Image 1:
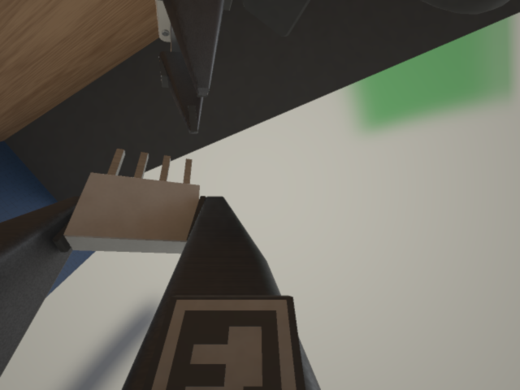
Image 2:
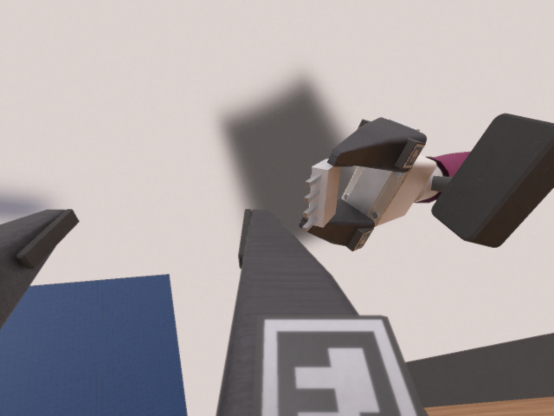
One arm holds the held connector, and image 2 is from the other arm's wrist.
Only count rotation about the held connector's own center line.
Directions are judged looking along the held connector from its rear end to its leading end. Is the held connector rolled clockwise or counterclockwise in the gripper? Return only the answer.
clockwise
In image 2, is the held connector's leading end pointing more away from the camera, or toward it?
toward
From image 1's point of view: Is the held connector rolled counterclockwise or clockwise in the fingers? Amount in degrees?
clockwise, 17 deg
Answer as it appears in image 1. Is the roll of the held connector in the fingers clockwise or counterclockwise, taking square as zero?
clockwise
